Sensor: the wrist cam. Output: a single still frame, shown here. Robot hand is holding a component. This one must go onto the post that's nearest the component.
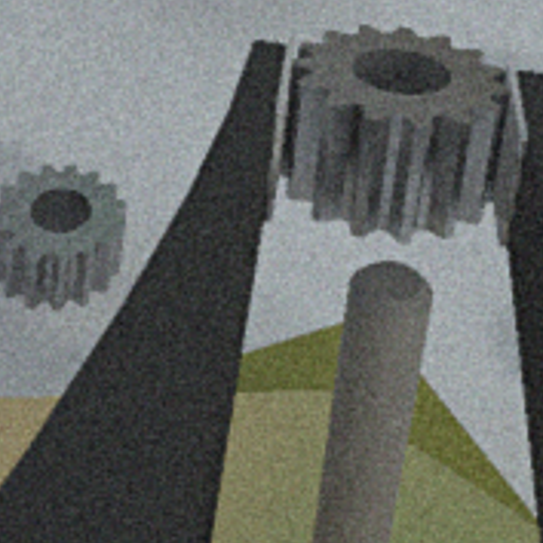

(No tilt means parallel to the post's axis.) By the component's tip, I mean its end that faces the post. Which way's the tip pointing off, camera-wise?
Toward the camera.

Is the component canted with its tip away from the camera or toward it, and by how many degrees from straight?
Tip toward the camera, 3.1°

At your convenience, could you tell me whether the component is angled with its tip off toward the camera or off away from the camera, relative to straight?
Toward

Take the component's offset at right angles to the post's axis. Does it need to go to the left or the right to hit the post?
right

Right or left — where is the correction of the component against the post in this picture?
Right
